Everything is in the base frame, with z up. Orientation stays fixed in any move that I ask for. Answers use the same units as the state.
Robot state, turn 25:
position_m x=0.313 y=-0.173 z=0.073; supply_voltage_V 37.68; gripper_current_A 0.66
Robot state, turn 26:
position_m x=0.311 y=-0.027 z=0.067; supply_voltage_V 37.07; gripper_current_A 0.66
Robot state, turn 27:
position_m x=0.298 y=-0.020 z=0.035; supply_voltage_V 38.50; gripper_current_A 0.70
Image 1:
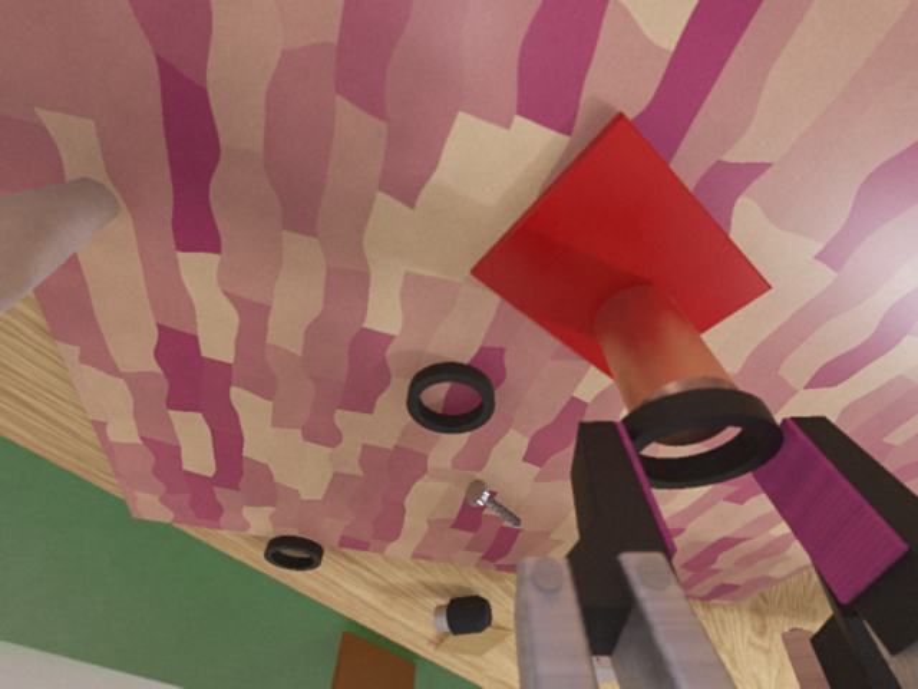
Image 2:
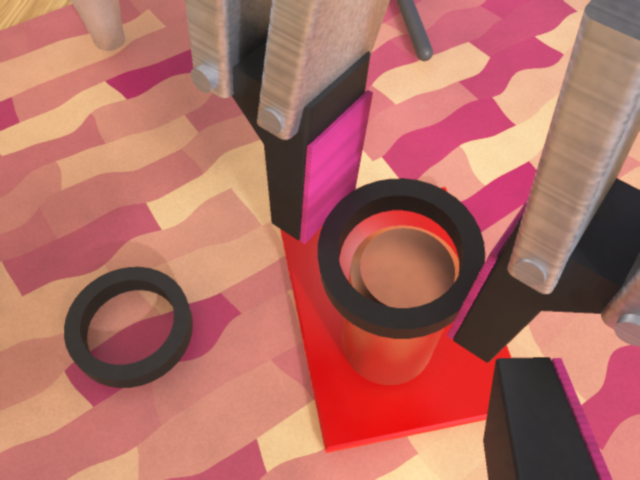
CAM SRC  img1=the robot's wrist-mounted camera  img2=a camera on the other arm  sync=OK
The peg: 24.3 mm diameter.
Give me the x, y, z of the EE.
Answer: x=0.298 y=-0.020 z=0.035
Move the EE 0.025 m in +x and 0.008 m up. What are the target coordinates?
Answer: x=0.323 y=-0.020 z=0.043
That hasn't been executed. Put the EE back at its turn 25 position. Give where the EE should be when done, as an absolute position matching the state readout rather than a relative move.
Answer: x=0.313 y=-0.173 z=0.073
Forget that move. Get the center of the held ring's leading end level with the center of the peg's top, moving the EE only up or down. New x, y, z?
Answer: x=0.298 y=-0.020 z=0.033
